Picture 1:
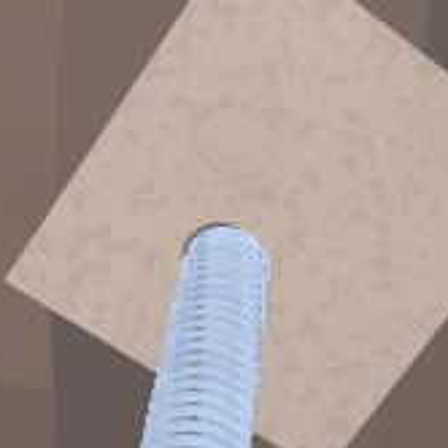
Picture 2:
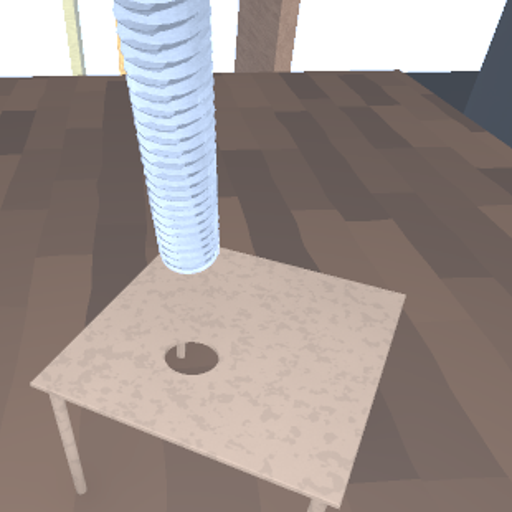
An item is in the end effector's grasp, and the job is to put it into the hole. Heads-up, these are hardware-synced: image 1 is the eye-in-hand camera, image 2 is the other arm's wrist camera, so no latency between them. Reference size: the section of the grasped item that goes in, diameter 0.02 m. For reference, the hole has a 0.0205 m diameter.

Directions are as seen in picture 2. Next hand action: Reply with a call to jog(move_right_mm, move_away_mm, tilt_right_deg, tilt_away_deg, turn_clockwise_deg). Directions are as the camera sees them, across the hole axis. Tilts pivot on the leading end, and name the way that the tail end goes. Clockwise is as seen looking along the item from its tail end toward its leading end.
jog(1.5, -10.1, 5, 19, 0)
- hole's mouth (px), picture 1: (218, 258)
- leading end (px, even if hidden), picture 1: (226, 260)
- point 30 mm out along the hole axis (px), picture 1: (224, 292)
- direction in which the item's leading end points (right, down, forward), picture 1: [0.06, -0.56, 0.83]
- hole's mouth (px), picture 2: (191, 355)
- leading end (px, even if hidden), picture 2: (189, 251)
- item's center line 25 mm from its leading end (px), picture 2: (182, 192)
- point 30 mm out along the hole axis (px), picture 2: (193, 287)
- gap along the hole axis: 37.4 mm
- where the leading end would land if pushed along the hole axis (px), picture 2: (188, 338)
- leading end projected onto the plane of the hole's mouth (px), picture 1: (219, 222)
